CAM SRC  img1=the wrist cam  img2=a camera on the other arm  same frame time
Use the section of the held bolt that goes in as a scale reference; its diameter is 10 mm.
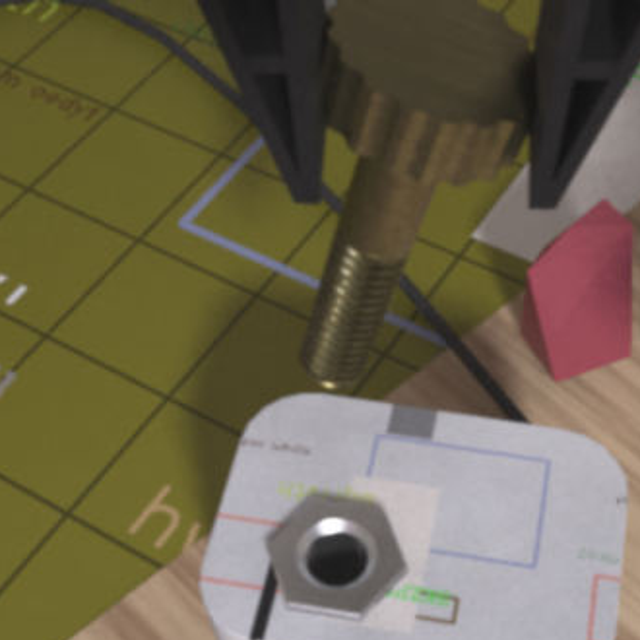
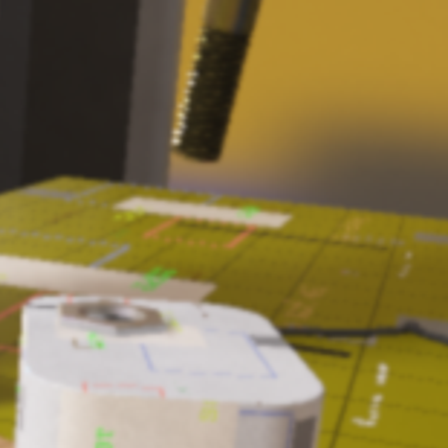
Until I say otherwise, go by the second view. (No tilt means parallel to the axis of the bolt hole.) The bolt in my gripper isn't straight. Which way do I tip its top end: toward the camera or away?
Away from the camera.

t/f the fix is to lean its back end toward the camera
false

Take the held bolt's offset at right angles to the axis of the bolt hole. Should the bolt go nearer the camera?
Yes

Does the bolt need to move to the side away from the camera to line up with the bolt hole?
No

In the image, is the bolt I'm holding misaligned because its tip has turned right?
No

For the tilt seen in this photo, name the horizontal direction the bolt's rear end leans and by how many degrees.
Right, 7°

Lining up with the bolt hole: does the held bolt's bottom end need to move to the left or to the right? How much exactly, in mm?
left, 13.3 mm

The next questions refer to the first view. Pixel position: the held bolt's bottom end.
[330, 363]

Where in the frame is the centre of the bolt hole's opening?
[336, 554]

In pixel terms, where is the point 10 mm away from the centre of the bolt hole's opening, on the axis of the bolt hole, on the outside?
[333, 523]

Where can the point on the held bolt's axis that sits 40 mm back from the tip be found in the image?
[413, 123]

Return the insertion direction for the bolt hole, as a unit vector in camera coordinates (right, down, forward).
[0.02, 0.46, 0.89]

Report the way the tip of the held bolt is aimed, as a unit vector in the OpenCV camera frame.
[-0.26, 0.48, 0.84]

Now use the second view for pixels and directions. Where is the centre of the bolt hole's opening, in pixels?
[111, 312]

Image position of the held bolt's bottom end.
[195, 153]

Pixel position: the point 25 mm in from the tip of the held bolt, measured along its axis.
[228, 22]

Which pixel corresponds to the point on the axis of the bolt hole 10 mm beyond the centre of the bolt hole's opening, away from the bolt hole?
[116, 262]

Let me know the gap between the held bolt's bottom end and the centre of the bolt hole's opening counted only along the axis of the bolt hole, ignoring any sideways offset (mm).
31.4 mm

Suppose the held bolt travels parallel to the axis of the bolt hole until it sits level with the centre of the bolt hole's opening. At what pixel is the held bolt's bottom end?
[179, 314]

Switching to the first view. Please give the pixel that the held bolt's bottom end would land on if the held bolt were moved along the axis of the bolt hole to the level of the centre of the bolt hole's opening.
[340, 483]

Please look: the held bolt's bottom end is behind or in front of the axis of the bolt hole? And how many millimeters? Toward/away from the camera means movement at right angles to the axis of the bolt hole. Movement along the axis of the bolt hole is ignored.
behind, 13.8 mm

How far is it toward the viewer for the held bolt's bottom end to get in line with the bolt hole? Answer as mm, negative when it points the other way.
13.8
